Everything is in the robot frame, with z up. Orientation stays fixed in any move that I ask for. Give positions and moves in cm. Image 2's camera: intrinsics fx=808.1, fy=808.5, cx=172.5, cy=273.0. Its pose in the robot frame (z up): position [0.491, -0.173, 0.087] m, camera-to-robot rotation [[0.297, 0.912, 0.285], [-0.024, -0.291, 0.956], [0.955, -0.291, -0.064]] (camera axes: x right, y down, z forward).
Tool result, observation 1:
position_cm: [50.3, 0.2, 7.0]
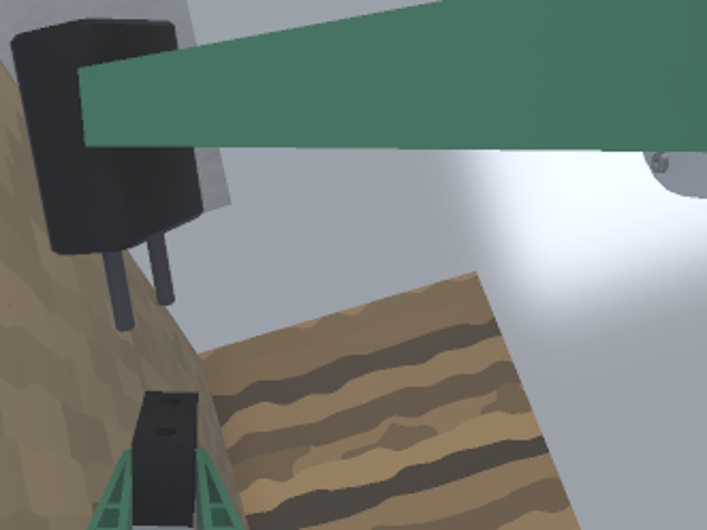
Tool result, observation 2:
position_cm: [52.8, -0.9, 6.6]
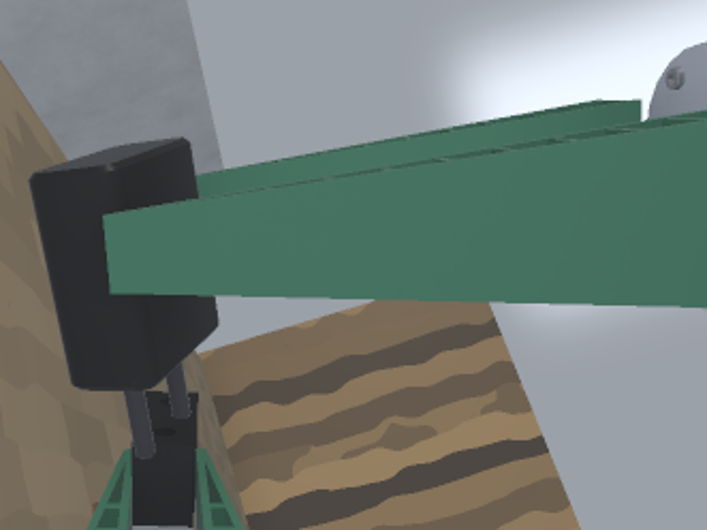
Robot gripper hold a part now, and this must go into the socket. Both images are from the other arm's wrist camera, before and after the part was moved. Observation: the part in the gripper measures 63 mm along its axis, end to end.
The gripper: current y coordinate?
-0.9

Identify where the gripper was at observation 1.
[50.3, 0.2, 7.0]

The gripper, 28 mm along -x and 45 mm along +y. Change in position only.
[-2.8, 4.5, 0.0]
